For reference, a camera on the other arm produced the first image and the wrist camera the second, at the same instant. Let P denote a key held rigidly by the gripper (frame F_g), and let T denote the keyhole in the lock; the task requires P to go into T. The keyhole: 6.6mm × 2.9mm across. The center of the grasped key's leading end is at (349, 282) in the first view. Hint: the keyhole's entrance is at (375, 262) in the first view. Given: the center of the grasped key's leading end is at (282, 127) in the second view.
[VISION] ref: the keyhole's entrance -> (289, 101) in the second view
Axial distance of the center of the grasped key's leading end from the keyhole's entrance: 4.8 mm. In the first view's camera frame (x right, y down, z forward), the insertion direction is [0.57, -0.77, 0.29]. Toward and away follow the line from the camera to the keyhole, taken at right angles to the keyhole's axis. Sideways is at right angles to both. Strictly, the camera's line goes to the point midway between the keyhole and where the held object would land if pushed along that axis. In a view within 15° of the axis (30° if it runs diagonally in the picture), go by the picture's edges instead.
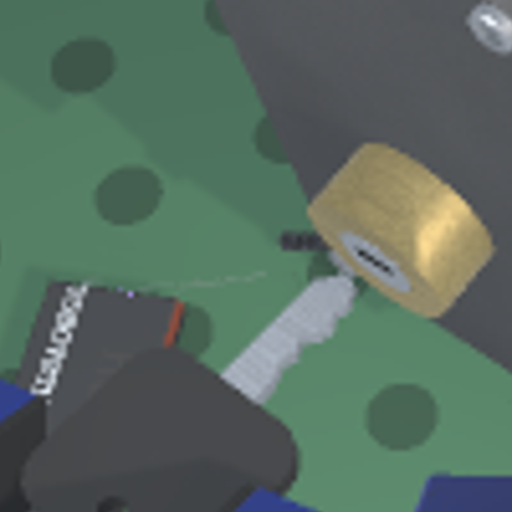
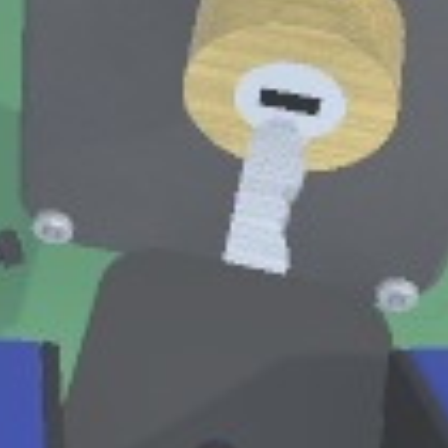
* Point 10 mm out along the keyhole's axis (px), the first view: (330, 315)
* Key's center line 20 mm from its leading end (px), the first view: (248, 384)
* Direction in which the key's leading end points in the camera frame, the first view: [0.60, -0.70, 0.38]
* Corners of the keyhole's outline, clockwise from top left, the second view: (262, 87), (321, 98), (317, 116), (258, 104)
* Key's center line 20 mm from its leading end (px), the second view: (255, 266)
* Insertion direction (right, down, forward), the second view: [0.19, -0.81, 0.56]
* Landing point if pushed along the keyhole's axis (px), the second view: (287, 93)
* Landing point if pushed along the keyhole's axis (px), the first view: (371, 256)
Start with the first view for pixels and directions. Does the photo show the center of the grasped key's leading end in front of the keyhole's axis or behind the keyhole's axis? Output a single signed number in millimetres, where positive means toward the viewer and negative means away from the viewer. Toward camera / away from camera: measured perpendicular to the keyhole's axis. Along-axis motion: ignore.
1
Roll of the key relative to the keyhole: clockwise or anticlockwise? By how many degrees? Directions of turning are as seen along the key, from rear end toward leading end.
0°
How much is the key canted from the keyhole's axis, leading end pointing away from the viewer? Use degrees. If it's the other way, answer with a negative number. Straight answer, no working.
5
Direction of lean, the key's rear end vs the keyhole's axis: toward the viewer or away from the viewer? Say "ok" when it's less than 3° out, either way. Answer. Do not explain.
Toward
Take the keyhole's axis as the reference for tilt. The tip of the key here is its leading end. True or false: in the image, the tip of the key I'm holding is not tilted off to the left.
True
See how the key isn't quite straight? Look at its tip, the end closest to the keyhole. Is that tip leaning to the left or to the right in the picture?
Right
